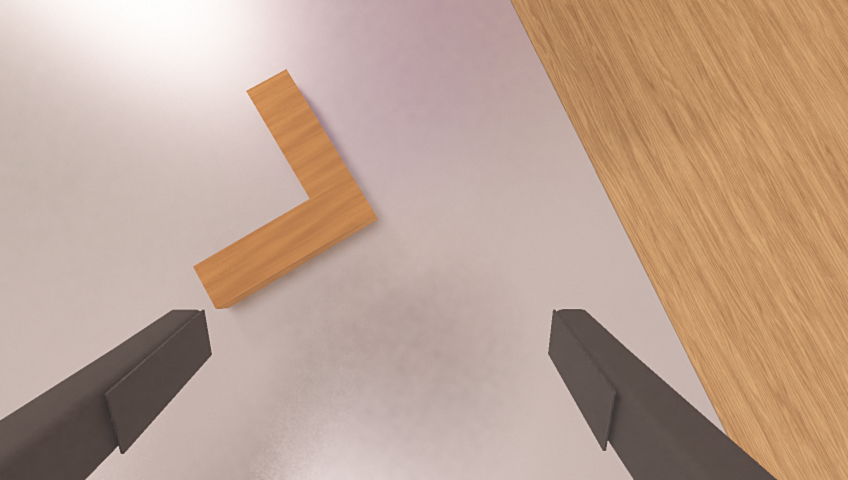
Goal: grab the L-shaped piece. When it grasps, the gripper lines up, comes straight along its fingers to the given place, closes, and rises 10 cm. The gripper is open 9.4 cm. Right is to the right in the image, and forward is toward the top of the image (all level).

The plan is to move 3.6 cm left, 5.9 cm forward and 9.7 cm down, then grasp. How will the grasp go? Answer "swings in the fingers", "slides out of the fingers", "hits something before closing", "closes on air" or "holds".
holds

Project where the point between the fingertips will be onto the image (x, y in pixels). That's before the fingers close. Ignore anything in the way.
(331, 206)

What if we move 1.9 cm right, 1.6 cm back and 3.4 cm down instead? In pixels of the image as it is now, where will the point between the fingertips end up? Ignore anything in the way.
(442, 370)

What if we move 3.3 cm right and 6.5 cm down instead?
(468, 319)

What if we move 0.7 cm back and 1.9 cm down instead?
(385, 349)

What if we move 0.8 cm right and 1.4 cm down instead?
(410, 328)

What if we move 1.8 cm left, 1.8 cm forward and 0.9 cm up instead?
(308, 263)

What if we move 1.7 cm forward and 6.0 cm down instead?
(393, 280)

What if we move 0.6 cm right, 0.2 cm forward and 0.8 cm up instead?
(402, 327)

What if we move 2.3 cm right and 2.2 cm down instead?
(457, 326)
